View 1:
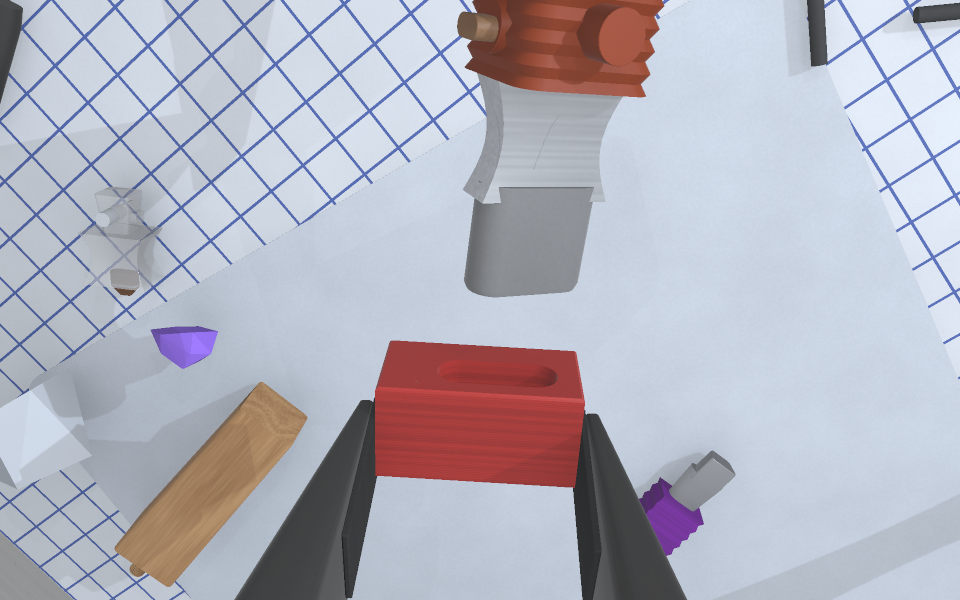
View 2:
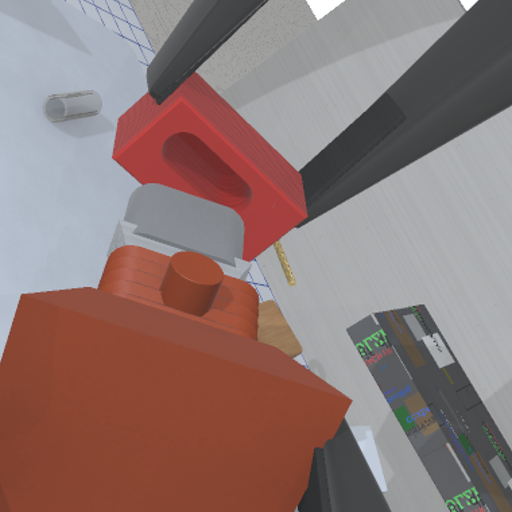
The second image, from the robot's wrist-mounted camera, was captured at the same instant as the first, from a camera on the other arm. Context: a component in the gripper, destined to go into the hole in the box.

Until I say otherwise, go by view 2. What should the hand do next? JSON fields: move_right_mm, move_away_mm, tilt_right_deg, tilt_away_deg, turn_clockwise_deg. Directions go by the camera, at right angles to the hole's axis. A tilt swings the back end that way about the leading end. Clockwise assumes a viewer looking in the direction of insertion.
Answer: {"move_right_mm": 4.4, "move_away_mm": 0.8, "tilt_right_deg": 4, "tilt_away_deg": 2, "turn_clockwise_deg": 28}
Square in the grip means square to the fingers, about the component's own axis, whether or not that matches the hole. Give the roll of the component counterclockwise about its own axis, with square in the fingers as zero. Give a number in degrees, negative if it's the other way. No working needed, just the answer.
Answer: -14
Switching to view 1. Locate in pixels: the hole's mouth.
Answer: (497, 373)
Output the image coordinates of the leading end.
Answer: (521, 286)
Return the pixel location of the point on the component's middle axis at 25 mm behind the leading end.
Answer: (539, 168)
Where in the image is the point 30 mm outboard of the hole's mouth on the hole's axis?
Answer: (506, 241)
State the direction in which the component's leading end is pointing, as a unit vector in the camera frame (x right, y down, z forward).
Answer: [-0.13, 0.91, 0.38]
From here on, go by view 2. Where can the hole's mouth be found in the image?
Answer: (207, 174)
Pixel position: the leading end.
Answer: (187, 213)
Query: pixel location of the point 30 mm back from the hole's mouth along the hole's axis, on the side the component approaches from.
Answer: (207, 242)
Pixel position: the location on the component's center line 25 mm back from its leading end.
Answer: (176, 273)
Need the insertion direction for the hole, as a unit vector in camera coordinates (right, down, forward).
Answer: [0.00, -0.52, 0.85]
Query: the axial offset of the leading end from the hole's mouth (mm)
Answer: 19.5
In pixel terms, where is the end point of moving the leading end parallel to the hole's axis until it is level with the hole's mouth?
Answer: (188, 170)
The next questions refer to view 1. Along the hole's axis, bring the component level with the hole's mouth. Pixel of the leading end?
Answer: (514, 368)
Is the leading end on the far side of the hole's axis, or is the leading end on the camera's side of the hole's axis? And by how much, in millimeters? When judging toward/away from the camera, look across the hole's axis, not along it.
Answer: 2.7 mm to the far side
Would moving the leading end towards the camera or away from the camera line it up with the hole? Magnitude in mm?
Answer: 2.7 mm towards
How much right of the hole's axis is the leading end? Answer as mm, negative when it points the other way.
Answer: 3.6
